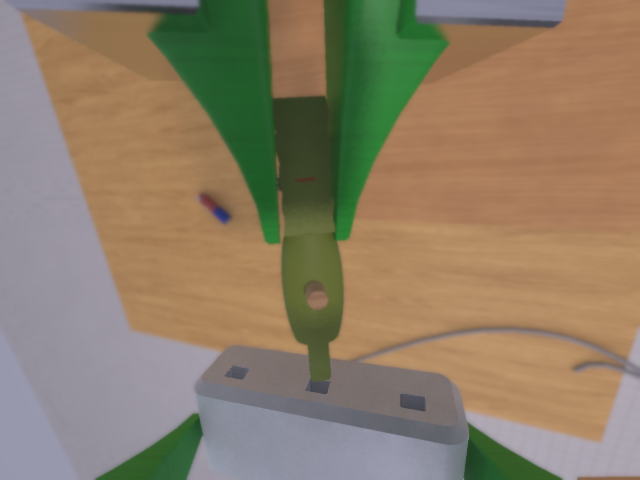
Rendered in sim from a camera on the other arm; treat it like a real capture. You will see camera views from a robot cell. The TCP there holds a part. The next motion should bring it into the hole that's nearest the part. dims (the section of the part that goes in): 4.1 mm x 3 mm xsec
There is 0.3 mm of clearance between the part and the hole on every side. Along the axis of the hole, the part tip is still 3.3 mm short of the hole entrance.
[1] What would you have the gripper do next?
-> Turn the part 22° clockwise, as seen from its back end. Shift the part 0.6 mm left and 1.3 mm away from the camera. Then slide it straight in.
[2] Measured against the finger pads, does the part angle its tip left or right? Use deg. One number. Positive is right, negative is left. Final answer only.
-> 3
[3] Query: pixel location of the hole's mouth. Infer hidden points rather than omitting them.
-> (318, 385)
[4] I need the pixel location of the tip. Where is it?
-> (320, 376)
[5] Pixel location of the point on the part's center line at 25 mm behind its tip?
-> (311, 261)
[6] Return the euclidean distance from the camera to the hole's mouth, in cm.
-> 7.0 cm
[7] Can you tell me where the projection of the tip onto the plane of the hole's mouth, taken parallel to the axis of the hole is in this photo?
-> (321, 390)
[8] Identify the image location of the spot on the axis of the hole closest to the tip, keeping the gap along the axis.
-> (317, 372)
